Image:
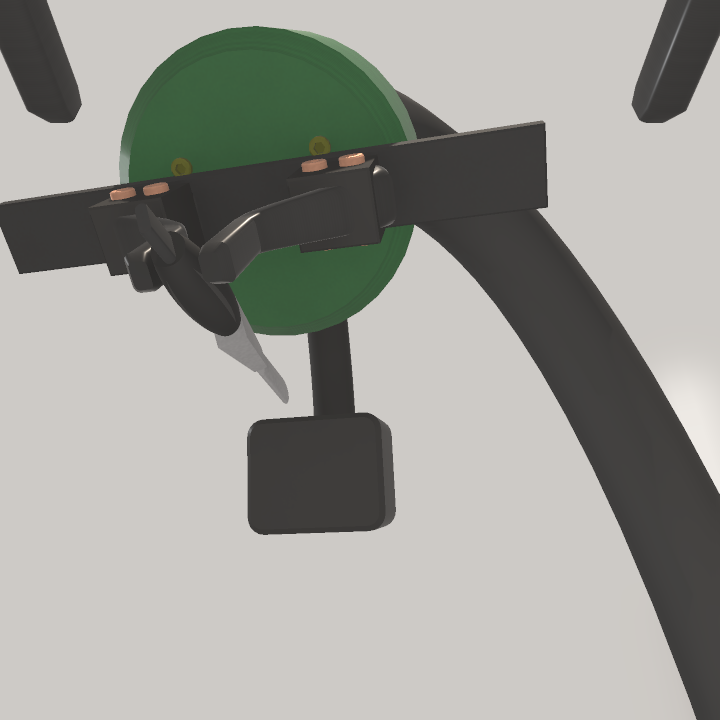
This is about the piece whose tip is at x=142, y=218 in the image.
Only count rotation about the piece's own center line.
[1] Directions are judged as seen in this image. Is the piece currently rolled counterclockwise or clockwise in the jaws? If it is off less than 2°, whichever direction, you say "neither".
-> Counterclockwise

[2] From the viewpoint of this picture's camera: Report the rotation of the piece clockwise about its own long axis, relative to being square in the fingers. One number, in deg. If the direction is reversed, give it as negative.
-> -19.4
